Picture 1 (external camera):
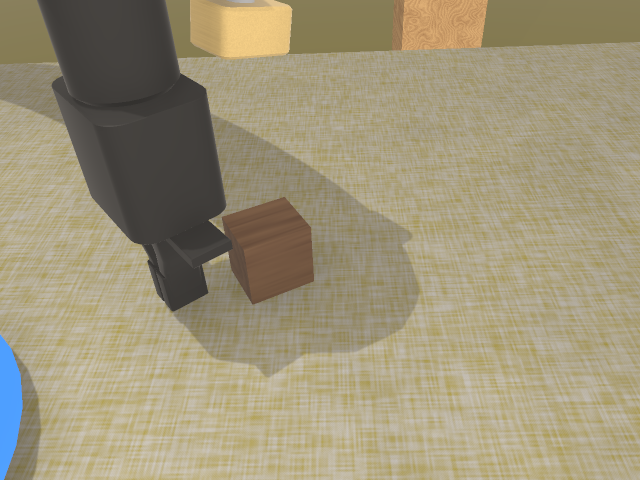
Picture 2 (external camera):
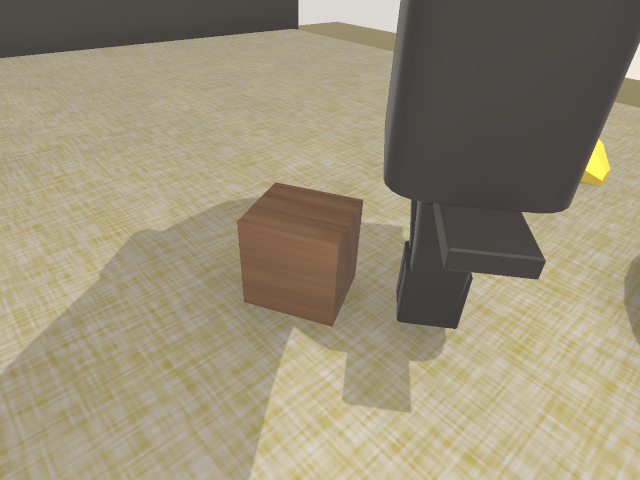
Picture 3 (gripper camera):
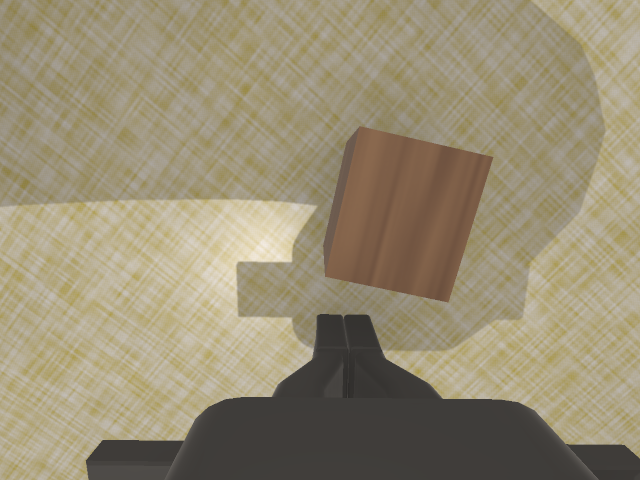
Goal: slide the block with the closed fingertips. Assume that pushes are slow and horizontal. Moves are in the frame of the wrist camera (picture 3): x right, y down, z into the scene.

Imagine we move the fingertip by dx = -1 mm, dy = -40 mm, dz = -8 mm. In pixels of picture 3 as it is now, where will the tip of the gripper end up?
(341, 238)

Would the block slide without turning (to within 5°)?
No
